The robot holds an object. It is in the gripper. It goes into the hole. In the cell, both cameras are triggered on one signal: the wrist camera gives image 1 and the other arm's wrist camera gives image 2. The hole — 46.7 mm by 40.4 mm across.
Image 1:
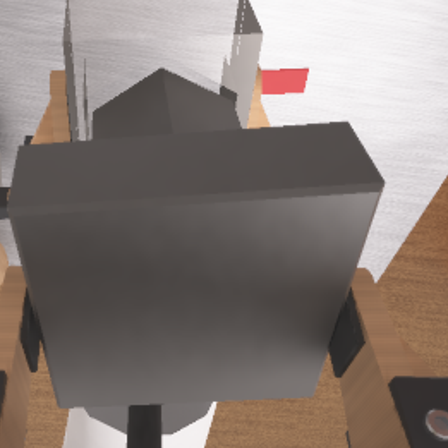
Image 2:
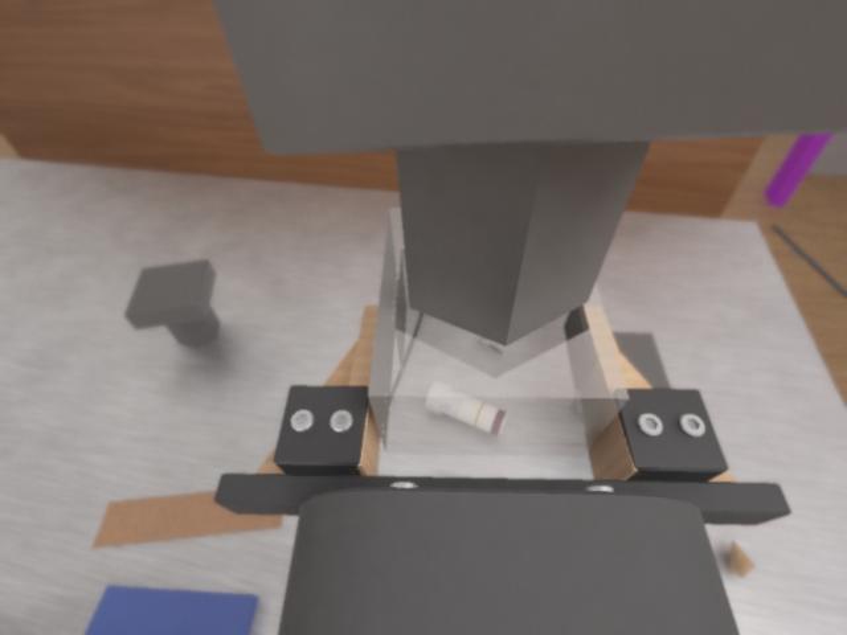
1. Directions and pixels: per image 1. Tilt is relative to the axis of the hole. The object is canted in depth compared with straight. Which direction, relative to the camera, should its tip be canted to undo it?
Toward the camera
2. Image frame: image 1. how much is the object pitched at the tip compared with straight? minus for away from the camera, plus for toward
-3°
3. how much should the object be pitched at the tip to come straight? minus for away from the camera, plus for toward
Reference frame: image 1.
+3°
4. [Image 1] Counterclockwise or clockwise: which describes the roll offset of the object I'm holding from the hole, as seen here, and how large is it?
Counterclockwise, 3°.
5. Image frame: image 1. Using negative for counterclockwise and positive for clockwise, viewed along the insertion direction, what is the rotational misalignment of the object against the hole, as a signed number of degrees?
-3°
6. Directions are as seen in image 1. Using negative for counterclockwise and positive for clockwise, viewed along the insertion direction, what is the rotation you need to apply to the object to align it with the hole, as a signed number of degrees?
+3°
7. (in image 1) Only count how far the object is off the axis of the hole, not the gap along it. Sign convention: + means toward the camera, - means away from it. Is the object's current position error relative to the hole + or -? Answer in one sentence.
The error is +.
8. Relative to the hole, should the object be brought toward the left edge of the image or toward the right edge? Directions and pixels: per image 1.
It should be brought toward the left edge.
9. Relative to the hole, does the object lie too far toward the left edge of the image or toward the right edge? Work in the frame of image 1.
It lies too far toward the right edge.
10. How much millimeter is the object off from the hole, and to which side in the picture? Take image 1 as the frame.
0.8 mm to the right
